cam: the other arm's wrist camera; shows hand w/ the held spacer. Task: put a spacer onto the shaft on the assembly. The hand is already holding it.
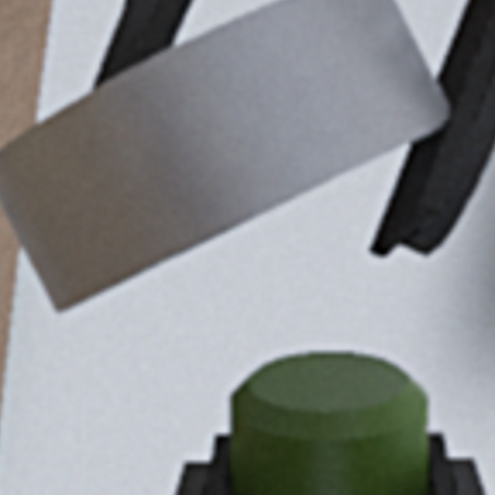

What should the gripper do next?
Tilt the spacer's back end 25° to the right and 15° nearer to the camera, pivoting on its leading end. Move the spacer 6.6 mm to the right. Then push it straight on.
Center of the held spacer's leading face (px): (254, 215)
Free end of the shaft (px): (328, 379)
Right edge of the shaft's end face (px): (408, 377)
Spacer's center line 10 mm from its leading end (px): (207, 120)
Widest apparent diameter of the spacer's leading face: 442 px
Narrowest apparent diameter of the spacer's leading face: 10 px
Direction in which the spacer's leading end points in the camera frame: [0.44, 0.87, 0.21]
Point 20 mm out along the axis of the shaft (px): (325, 180)
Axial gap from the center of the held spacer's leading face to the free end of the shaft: 16.8 mm
